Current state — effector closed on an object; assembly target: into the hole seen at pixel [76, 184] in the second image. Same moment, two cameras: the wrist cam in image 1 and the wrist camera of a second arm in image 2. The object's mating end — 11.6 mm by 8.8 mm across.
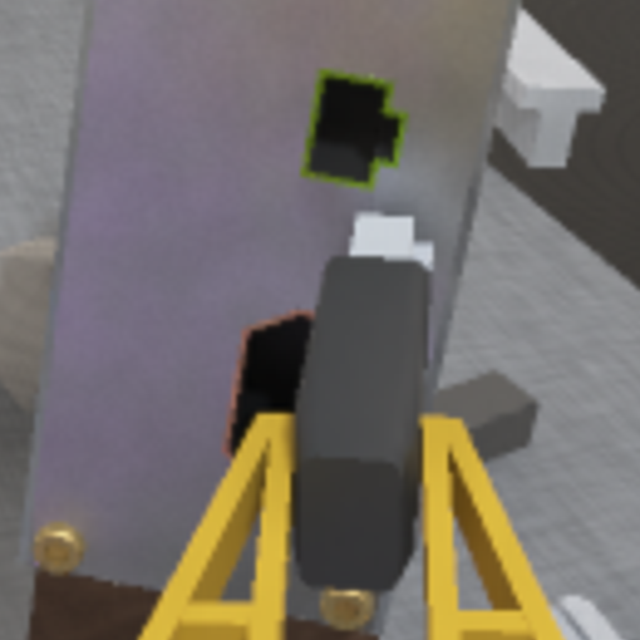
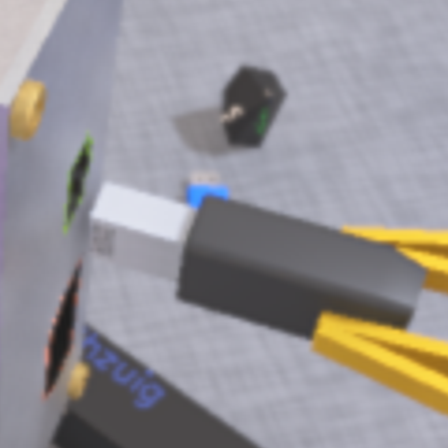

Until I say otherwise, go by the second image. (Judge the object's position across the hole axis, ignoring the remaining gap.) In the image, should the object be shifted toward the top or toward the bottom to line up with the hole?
Toward the top
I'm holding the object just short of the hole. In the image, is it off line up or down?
down
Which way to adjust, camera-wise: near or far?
Near.
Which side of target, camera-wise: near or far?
Far.
